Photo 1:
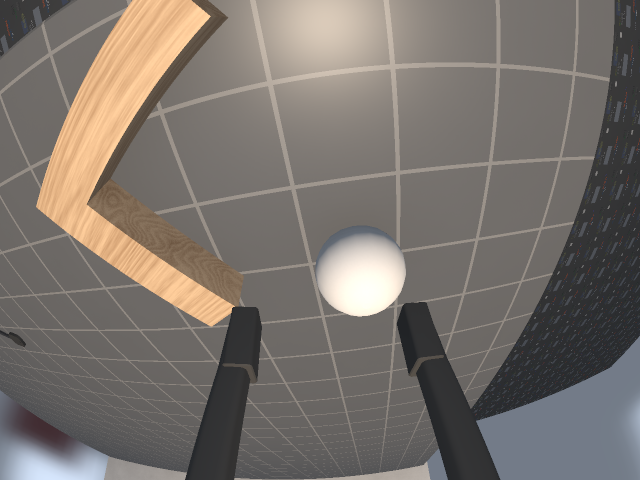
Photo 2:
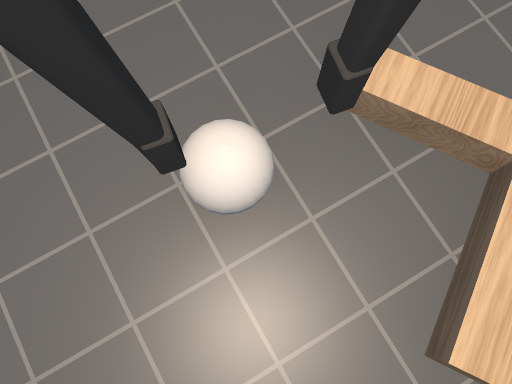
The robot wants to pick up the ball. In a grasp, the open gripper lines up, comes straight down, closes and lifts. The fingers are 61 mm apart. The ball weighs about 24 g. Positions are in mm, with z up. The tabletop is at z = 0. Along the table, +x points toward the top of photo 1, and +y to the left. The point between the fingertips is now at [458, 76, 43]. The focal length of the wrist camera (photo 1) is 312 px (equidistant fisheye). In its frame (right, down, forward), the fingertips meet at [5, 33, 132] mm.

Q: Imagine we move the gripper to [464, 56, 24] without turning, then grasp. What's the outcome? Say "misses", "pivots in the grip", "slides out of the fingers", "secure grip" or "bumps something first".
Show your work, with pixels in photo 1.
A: Open fingertips: [306, 276] and [432, 272]
Their height above the table: 24 mm
Way in: clear.
The fingers overlap it by 18 mm from their tips.
Width at the pads: 41 mm
Once gripped, the pads press on it about 10° from head-on.
Weight: about 24 g
Center of mass: [360, 270], 1 mm horizontally from the middle of where it's gripped
The pads can hold that.
Answer: secure grip
